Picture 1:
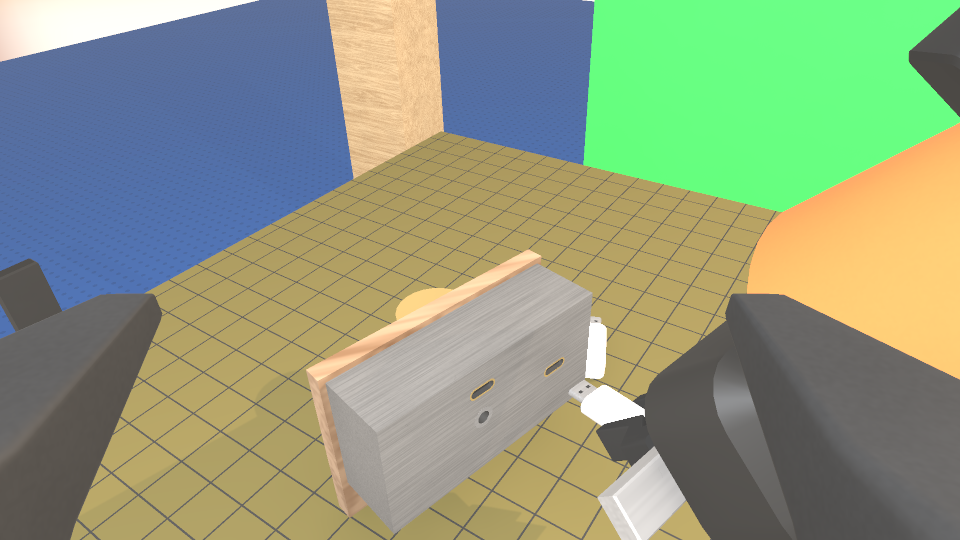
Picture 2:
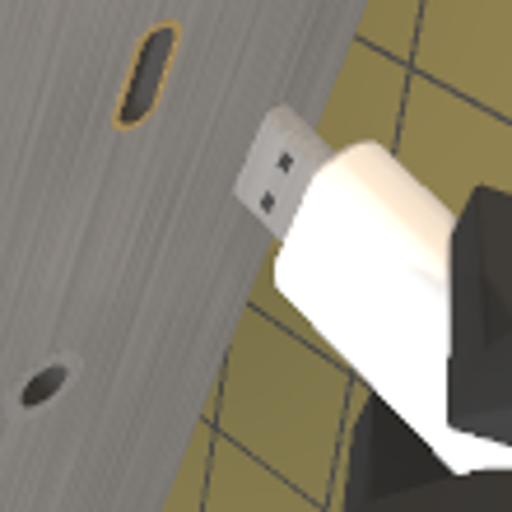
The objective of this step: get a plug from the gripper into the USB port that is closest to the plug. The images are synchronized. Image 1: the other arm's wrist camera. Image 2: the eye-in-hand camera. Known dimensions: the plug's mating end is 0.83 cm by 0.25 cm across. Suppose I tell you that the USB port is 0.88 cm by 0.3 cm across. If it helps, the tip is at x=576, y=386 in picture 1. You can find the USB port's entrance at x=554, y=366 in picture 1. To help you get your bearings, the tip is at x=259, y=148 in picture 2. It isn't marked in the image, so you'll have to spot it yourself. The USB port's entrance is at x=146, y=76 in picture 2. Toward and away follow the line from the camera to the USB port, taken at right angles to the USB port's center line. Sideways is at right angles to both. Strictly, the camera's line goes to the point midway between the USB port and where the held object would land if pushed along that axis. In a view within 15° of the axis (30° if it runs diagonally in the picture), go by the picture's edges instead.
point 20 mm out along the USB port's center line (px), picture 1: x=602, y=398
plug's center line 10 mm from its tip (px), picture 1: x=600, y=402
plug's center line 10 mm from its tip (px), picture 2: x=352, y=241
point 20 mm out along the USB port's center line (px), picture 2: x=330, y=258
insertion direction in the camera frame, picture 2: [-0.68, -0.60, 0.41]
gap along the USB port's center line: 9 mm
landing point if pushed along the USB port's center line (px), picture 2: x=175, y=66
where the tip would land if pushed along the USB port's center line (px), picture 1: x=554, y=372
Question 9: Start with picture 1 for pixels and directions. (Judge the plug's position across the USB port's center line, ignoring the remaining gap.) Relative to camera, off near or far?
Far
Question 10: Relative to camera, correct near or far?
Near
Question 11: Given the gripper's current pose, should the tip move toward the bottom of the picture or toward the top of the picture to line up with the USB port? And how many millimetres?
2 mm up
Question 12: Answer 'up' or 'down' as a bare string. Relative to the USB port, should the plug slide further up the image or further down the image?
up
